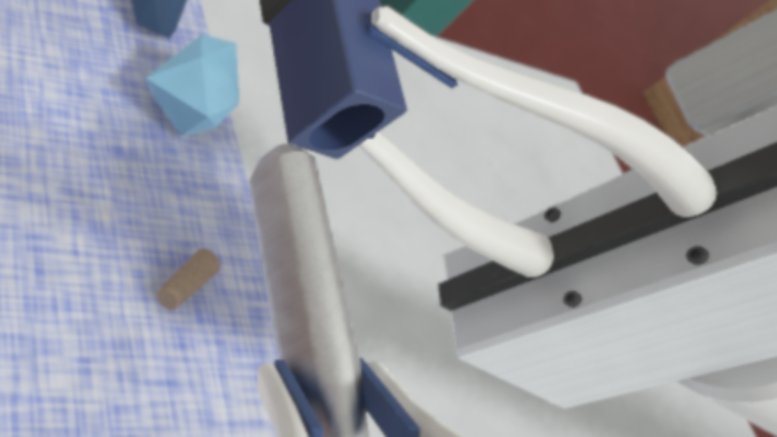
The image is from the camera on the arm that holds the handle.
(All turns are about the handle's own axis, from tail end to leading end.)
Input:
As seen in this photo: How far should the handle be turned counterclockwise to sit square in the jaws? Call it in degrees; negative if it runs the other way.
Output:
29

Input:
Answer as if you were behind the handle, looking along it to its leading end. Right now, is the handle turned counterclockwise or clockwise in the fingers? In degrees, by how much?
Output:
clockwise, 29 degrees
